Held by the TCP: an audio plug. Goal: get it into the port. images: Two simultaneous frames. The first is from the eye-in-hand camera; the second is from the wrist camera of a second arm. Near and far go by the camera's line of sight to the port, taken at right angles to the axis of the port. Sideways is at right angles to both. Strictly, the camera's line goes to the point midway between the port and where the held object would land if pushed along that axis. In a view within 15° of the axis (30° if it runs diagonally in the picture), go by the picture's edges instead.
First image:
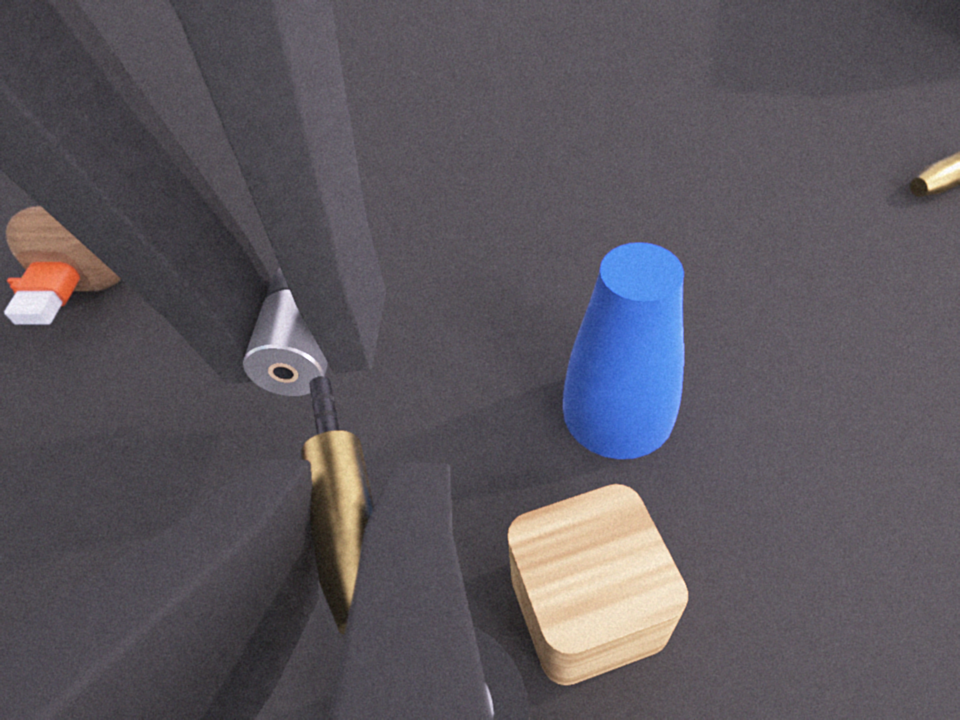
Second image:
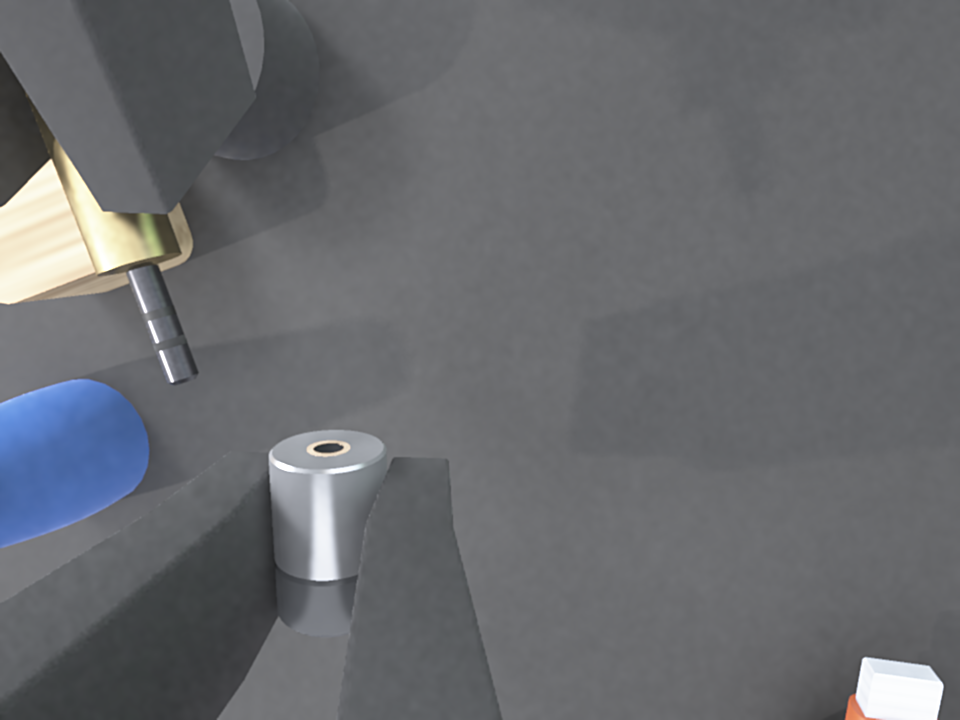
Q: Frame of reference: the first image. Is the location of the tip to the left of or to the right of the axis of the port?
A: right

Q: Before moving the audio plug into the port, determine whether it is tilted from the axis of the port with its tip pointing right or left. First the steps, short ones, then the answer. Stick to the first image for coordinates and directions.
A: Tip at (319, 380)
30 mm back along its center line: (347, 541)
If it were straight, that would be at (277, 549)
The difference has a component of 64.5 px right
At about 7.28 px/mm, that's 64.5 / 7.28 = 8.9 mm
Its tail end leans asin(8.9 / 30) = 17° that way, so its tip points left
=> left

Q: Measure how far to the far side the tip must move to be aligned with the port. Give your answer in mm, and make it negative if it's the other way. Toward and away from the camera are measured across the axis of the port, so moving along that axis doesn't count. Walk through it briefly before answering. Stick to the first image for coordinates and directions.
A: The first image: tip at (319, 380), port at (283, 373)
The second image: tip at (185, 381), port at (328, 448)
Let g be the gap along the axis, d the offset away from the first image's camera, and s the offset to the right in the first image
s ≈ 6.4 mm
In the first image it looks -0.3 mm out along the axis: 0.8 g + 0.6 d - 0.02 s = -0.3
In the second image it looks -15.9 mm across the axis (right is positive): 0.73 d - 0.69 s = -15.9
Solving: g = 11.6 mm, d = -15.7 mm
=> 15.7

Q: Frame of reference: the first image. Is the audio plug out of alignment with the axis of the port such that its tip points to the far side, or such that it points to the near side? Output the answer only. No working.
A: far side
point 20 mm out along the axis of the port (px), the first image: (257, 462)
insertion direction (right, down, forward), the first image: [0.04, -0.77, 0.64]
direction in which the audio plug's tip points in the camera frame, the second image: [0.29, 0.94, 0.16]
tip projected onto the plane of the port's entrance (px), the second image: (193, 474)
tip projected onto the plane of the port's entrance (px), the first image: (332, 330)

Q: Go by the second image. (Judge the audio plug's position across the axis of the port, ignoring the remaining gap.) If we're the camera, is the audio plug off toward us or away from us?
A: toward us
